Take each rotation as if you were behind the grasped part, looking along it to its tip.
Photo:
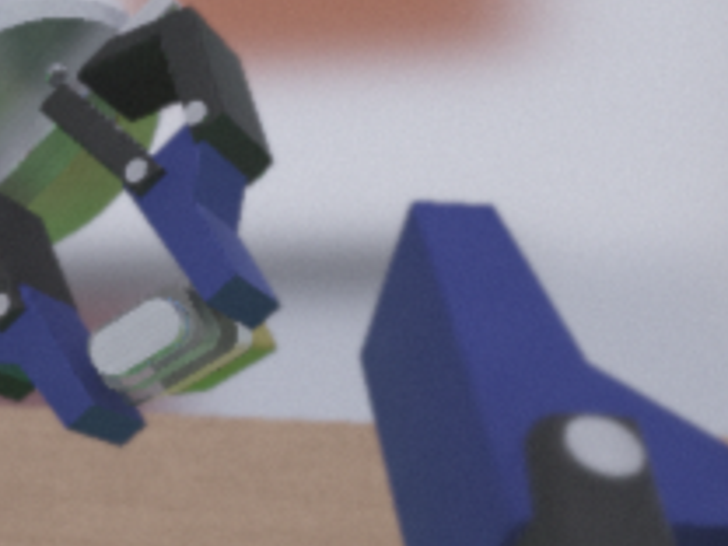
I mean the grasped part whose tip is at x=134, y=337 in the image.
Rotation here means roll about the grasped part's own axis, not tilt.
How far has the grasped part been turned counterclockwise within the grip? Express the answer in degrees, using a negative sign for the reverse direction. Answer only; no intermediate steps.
10
